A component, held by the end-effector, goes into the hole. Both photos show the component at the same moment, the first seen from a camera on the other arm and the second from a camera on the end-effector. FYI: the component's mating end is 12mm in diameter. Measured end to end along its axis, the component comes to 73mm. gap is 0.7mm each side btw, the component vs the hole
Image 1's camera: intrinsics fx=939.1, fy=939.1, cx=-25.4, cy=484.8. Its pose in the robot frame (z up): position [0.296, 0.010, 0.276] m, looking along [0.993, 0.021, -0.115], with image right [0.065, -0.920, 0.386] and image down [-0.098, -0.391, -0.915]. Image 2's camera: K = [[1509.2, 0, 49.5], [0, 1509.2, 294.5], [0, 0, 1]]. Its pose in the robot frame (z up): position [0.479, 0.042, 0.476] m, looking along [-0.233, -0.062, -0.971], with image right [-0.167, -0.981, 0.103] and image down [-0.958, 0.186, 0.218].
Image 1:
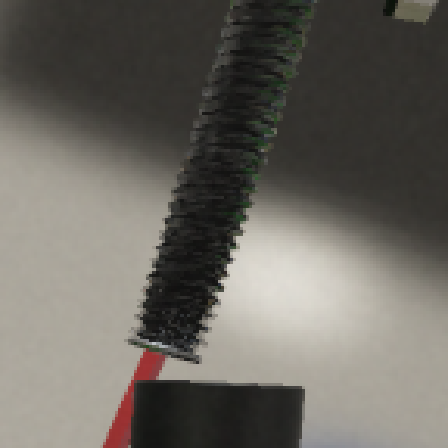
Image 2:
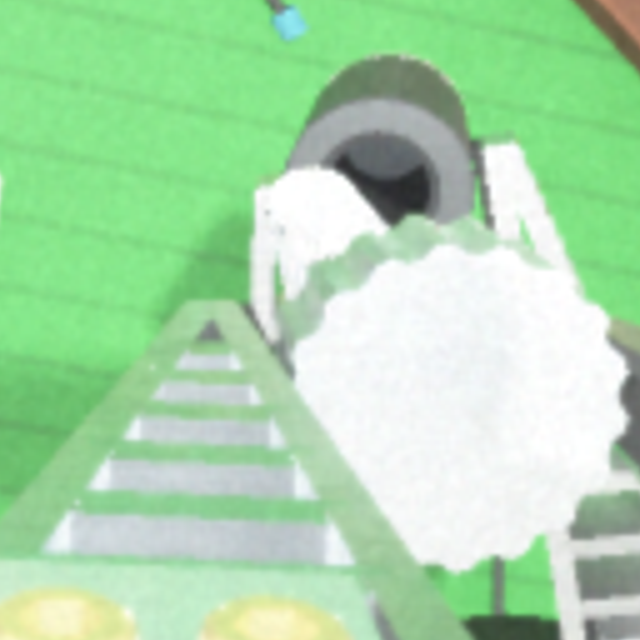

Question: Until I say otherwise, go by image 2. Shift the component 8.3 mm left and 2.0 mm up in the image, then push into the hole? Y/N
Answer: No. That move goes the wrong way. Swing the component's back end 14° left, pivoting on its tip. Move the component 8.3 mm right and 2.0 mm up in the image. Then guide it straight in.
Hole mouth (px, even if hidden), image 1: [217, 383]
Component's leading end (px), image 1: [162, 353]
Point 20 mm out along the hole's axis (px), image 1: [228, 246]
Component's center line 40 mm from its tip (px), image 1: [249, 80]
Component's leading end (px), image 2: [309, 211]
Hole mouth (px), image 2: [376, 192]
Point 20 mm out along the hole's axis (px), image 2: [370, 228]
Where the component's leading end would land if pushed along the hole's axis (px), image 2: [311, 205]
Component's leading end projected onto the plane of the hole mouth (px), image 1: [161, 380]
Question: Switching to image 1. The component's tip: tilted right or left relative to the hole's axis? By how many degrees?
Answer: Left, 14°
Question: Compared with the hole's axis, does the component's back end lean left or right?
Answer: Right
